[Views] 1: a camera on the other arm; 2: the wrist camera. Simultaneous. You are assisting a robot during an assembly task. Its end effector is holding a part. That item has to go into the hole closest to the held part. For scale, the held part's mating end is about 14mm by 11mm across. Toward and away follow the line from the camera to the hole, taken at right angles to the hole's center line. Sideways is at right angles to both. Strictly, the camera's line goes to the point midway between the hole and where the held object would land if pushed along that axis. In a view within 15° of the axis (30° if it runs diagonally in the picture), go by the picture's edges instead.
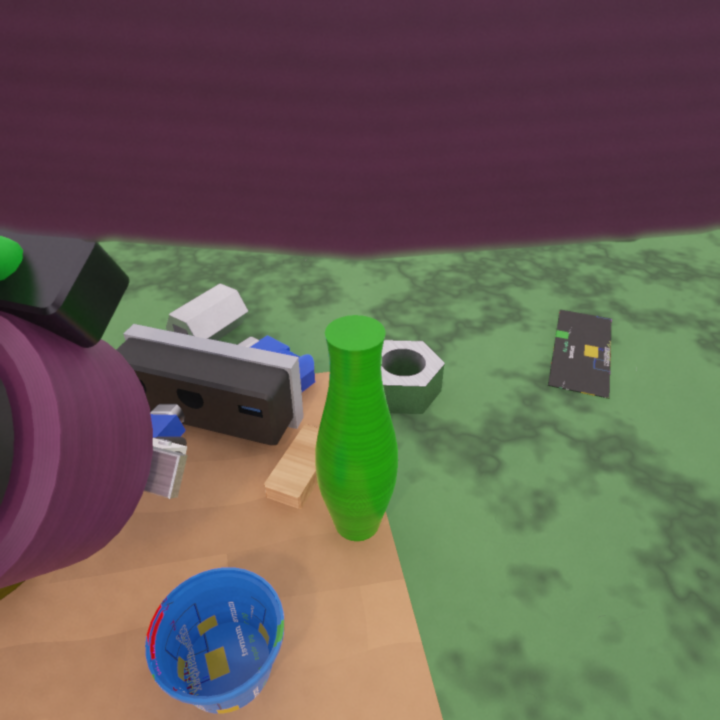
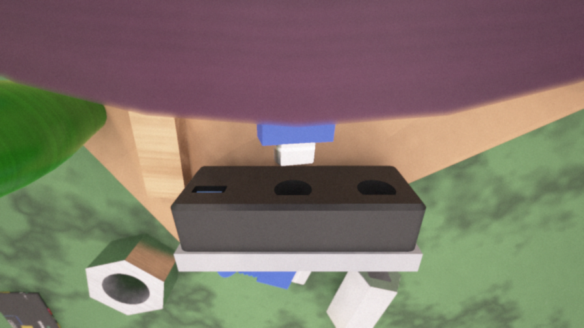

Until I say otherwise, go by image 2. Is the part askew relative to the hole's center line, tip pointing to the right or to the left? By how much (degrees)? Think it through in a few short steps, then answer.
Tip at (293, 159)
10 mm back along its center line: (295, 132)
If it were straight, that would be at (293, 132)
The difference has a component of 1.8 px to the right
At about 3.02 px/mm, that's 1.8 / 3.02 = 0.6 mm
Its back end leans asin(0.6 / 10) = 3° that way, so its tip points to the left
Final answer: 3 deg left
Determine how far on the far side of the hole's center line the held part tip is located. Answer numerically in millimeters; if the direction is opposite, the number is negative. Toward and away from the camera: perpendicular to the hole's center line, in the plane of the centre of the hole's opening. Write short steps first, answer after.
Image 2: tip at (293, 159), hole at (292, 189)
Image 1: tip at (171, 410), hole at (190, 397)
Let g be the gap along the axis, d the offset away from image 2's camera, and s the offset to the right in image 2
s ≈ 0.4 mm
In image 2 it looks 10.2 mm out along the axis: 0.86 g + 0.52 d = 10.2
In image 1 it looks -2.5 mm across the axis (right is positive): 0.62 d - 0.79 s = -2.5
Solving: g = 14.0 mm, d = -3.5 mm
Final answer: -3.5
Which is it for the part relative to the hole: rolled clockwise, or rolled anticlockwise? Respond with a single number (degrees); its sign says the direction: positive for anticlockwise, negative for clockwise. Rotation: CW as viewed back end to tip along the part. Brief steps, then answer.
Across its tip, its midline runs from (275, 161) to (311, 158)
Matched to the hole, that would run from (274, 158) to (312, 160)
So it's rolled about 18° anticlockwise
Final answer: 18
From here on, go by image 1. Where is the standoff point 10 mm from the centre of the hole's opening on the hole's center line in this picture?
(179, 411)
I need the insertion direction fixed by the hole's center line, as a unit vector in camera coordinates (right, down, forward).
[0.31, -0.59, 0.75]
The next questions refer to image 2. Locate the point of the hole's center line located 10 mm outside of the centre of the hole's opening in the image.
(292, 165)
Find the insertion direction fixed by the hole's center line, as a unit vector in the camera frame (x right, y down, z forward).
[0.00, 0.89, 0.45]
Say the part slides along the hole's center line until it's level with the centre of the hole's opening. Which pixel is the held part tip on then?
(294, 194)
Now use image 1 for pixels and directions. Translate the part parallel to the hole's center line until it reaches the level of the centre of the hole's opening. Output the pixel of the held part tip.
(188, 391)
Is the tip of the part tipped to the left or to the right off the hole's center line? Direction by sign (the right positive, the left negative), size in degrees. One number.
2
